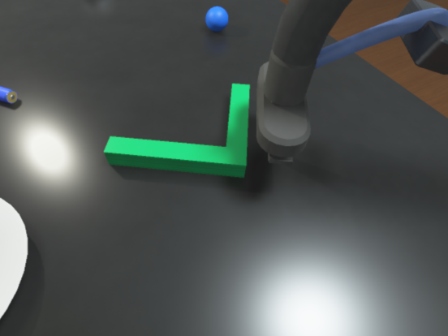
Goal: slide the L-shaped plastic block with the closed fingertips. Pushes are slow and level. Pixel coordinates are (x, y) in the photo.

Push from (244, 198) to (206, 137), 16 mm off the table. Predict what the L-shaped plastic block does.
It slides, and turns counterclockwise by about 10° (seen from above).
